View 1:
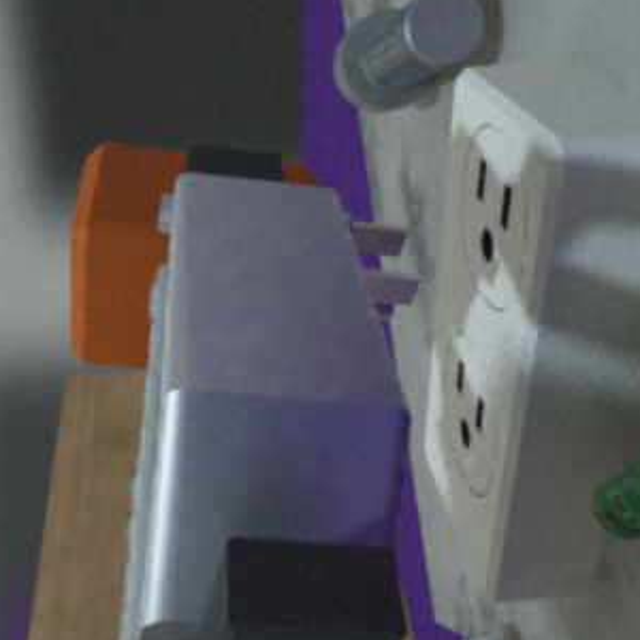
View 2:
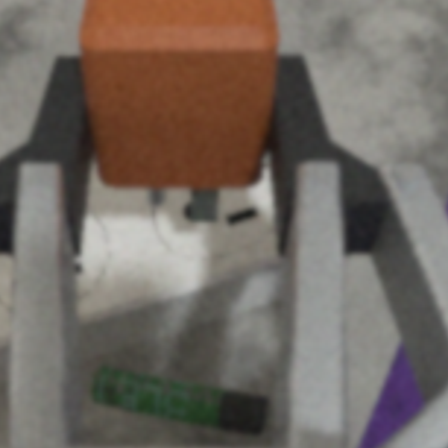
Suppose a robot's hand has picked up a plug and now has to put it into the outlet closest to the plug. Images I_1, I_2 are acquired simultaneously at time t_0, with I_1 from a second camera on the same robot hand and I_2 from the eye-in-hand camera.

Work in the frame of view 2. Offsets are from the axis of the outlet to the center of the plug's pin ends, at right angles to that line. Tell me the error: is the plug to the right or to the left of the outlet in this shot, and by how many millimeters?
To the left, 8 millimeters
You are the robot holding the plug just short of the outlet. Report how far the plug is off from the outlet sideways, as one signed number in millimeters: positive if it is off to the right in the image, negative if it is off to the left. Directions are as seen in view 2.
-8 mm
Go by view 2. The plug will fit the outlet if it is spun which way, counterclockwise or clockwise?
counterclockwise
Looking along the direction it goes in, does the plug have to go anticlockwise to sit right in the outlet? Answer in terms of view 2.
Yes
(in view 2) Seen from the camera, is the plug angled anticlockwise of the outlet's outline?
No
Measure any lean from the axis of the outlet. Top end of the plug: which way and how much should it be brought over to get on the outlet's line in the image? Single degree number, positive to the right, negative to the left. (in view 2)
-11.3°
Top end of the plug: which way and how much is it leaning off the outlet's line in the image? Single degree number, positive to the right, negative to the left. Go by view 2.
11.3°
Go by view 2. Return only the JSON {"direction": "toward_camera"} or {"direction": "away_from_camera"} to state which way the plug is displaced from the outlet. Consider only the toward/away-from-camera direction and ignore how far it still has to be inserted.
{"direction": "toward_camera"}
